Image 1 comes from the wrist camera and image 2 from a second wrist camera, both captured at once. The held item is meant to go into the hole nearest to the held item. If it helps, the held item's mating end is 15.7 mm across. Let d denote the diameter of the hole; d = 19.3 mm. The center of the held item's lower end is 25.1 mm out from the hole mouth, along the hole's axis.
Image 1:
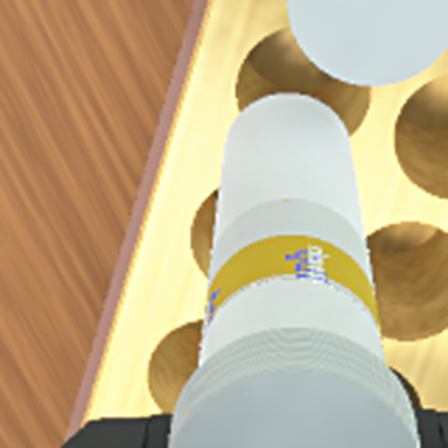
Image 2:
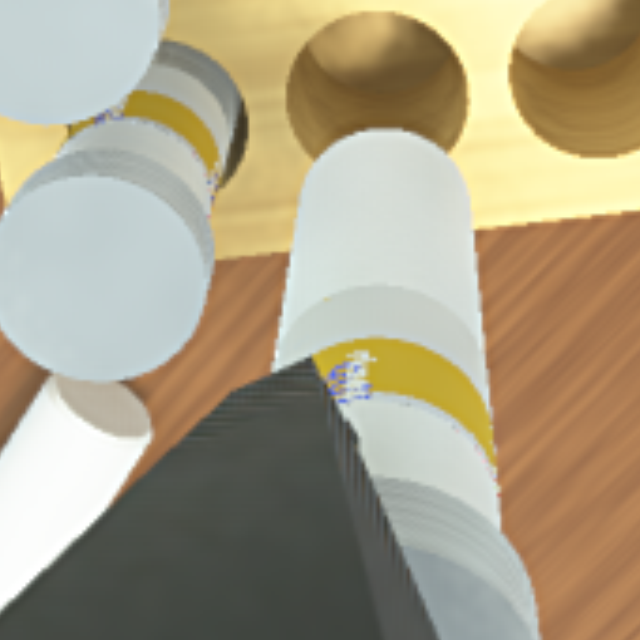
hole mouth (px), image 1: (303,91)
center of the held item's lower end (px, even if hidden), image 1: (287,151)
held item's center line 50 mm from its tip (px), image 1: (291,343)
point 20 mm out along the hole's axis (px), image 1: (306,138)
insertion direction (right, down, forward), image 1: [0.01, -0.27, 0.96]
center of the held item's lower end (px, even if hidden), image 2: (384,206)
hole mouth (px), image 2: (377,99)
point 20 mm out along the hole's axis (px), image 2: (374,164)
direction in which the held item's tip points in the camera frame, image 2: [0.03, -0.30, 0.95]
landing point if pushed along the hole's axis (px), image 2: (387,119)
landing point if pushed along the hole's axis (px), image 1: (286,91)
